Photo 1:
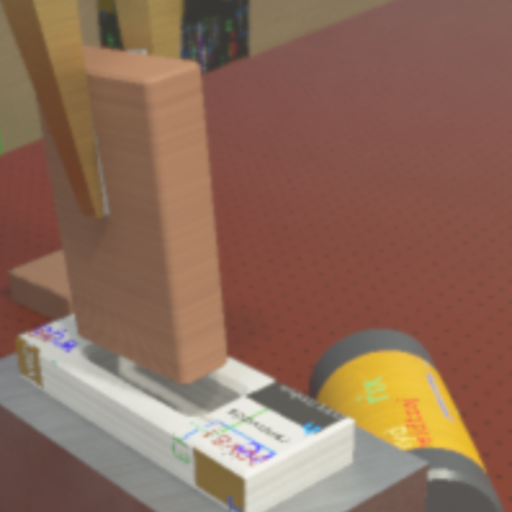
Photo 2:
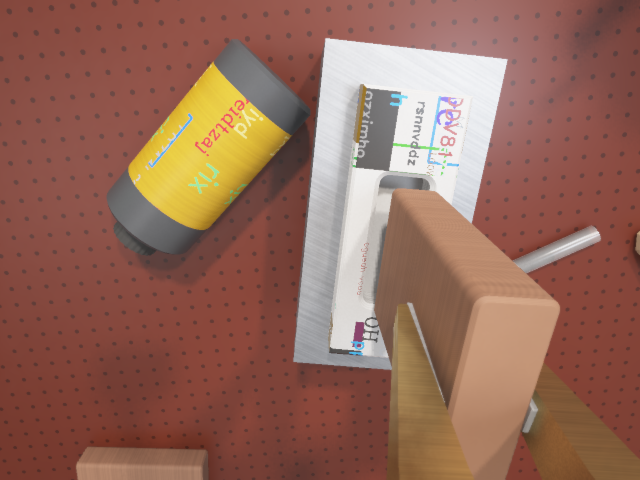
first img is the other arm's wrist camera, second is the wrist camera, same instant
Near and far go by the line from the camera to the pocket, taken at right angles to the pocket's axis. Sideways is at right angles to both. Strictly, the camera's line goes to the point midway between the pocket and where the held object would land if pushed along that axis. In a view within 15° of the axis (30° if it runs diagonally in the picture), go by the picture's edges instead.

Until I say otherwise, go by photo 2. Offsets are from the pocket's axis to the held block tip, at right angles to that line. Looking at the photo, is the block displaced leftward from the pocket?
No
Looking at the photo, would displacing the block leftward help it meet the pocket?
Yes
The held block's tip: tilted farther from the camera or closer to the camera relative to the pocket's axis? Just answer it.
Closer
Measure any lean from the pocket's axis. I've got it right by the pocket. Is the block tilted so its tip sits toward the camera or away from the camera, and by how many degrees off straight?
Tip toward the camera, 3°
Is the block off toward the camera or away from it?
away
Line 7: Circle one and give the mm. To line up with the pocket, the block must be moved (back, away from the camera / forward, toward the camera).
Forward, toward the camera, 2.5 mm
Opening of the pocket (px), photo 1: [160, 370]
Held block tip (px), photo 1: [149, 350]
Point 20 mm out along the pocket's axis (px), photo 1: [156, 309]
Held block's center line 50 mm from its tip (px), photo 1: [127, 185]
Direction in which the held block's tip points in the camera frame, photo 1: [0.14, 0.82, 0.55]
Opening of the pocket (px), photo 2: [395, 245]
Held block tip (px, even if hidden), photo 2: [404, 255]
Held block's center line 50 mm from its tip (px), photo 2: [444, 326]
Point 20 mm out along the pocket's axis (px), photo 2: [405, 263]
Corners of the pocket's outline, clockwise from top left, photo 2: [381, 174], [432, 180], [409, 309], [362, 304]
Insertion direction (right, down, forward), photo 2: [-0.02, -0.32, 0.95]
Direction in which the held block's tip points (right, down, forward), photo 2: [-0.05, -0.36, 0.93]
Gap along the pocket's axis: 7.3 mm
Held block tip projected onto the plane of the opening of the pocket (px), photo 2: [401, 249]
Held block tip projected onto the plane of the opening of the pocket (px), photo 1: [151, 371]
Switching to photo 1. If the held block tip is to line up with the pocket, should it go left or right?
Right
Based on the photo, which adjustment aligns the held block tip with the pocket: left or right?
Right
